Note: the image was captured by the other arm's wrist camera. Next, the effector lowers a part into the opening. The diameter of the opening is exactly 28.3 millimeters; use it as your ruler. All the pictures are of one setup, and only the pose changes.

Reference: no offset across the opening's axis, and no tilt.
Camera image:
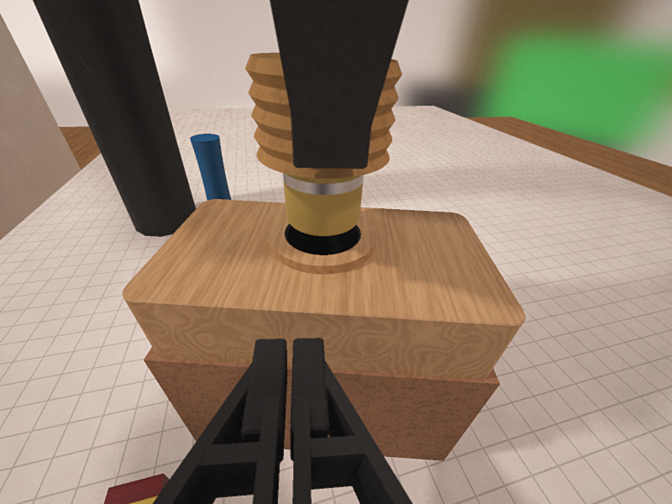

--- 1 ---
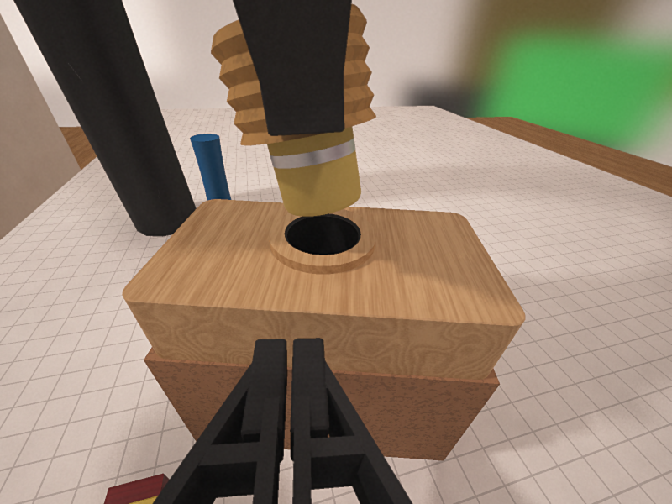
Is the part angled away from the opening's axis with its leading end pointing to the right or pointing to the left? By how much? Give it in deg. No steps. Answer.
right, 12.0°

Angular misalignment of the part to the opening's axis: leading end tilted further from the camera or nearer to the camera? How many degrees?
nearer, 8.4°

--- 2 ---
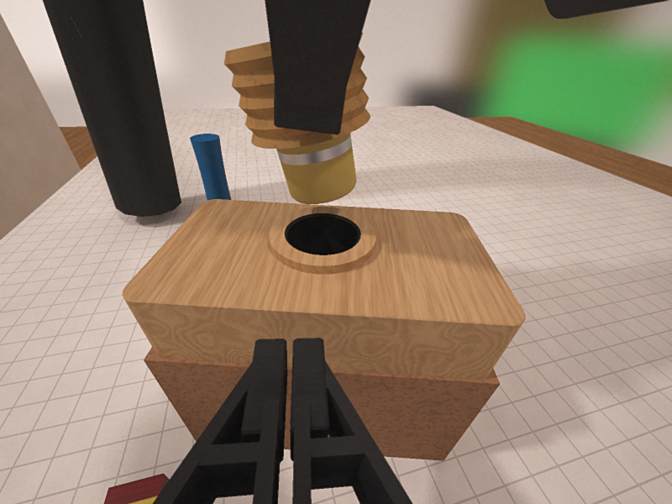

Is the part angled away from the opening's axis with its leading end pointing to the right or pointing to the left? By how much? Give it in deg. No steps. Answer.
right, 12.0°

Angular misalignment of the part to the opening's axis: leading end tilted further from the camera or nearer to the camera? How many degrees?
further, 0.8°

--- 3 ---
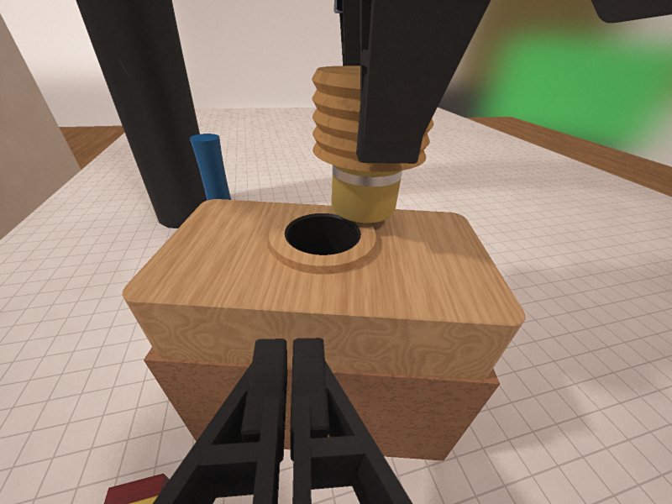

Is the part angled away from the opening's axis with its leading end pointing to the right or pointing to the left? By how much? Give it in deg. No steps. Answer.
0.0°

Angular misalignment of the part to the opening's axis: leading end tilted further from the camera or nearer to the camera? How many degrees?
nearer, 0.2°
